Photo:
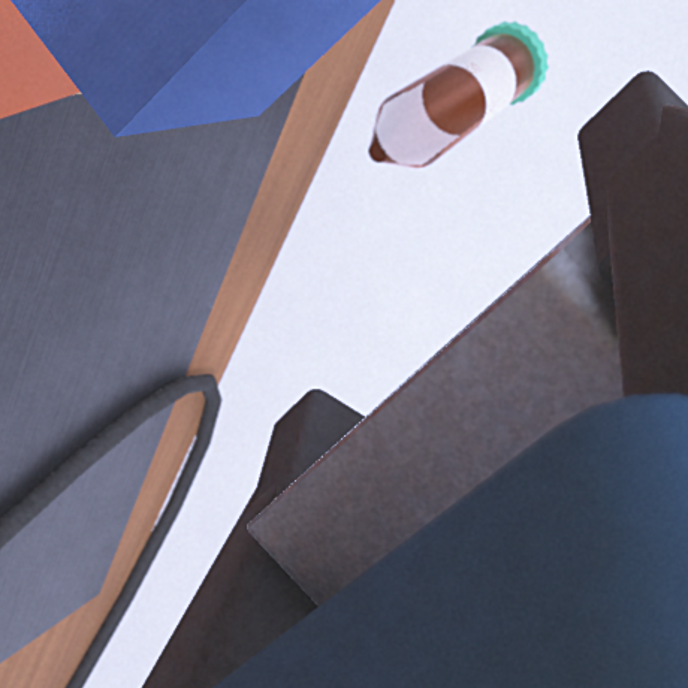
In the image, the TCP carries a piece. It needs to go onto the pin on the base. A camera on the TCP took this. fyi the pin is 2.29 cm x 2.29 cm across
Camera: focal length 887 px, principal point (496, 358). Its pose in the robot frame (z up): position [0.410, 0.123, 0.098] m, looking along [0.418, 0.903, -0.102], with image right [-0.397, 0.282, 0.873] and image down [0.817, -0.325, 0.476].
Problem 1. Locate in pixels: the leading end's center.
(462, 330)
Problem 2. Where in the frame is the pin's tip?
(274, 47)
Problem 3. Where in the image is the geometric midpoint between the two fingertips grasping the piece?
(496, 320)
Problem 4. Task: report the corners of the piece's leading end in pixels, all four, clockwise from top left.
(236, 533), (414, 372), (648, 162), (553, 250)
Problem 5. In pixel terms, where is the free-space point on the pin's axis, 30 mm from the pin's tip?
(472, 318)
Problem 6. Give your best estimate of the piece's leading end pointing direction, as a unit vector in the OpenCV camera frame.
[-0.67, -0.74, -0.05]
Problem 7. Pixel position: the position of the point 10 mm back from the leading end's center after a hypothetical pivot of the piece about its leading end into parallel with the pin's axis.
(528, 420)
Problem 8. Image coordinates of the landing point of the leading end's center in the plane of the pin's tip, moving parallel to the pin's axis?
(252, 43)
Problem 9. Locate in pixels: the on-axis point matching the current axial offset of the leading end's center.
(472, 319)
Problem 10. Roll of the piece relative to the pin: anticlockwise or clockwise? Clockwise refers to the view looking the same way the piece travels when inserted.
anticlockwise
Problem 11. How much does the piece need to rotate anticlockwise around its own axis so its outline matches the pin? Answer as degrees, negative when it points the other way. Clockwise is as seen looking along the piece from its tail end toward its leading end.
-2
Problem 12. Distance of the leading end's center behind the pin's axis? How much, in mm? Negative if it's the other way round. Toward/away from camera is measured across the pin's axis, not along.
-4.2
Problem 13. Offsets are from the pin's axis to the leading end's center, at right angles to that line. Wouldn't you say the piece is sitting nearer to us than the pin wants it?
Yes
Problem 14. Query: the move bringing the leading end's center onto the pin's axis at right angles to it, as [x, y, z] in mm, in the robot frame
[0.5, 4.4, -0.3]
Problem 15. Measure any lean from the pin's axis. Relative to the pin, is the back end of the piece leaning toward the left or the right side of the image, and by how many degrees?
Toward the right side, 6 degrees
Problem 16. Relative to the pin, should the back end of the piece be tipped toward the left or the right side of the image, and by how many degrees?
Toward the left side, 6 degrees
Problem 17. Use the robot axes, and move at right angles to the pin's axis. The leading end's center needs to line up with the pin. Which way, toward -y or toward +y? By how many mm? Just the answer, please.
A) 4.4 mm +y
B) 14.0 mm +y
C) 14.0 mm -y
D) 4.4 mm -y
A
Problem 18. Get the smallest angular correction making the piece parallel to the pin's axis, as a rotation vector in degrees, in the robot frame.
[0, 7, 0]
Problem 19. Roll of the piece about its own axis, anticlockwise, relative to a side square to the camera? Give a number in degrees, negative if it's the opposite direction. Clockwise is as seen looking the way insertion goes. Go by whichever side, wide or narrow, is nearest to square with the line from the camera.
28
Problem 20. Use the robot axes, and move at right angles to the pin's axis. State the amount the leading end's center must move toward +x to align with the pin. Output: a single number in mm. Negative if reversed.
0.5
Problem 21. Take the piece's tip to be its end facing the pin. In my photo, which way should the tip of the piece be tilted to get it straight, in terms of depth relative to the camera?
Toward the camera
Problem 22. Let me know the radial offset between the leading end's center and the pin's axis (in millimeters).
4.4
